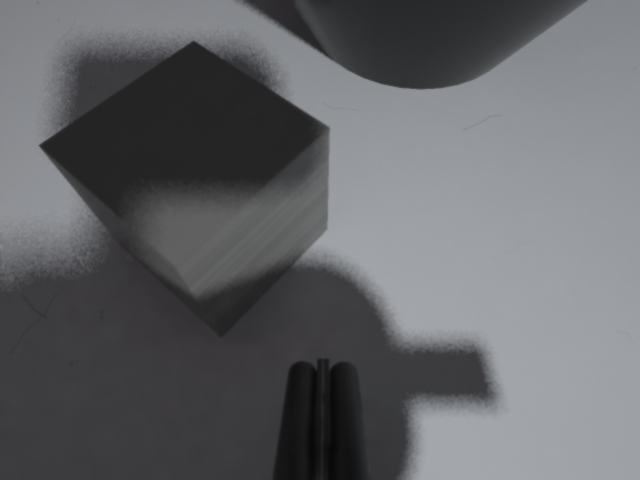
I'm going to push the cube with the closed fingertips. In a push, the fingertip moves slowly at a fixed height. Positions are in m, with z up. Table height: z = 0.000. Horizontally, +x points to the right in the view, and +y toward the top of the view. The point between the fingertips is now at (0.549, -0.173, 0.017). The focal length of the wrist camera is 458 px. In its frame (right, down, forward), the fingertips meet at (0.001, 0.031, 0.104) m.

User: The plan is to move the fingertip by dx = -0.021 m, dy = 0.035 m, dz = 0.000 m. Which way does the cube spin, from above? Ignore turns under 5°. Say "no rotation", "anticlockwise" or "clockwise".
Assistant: no rotation

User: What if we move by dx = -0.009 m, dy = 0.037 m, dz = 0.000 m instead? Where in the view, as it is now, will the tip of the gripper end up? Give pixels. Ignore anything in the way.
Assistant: (290, 237)

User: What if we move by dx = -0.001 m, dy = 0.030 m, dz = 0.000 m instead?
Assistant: (317, 260)

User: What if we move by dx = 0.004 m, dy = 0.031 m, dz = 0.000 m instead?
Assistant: (338, 256)
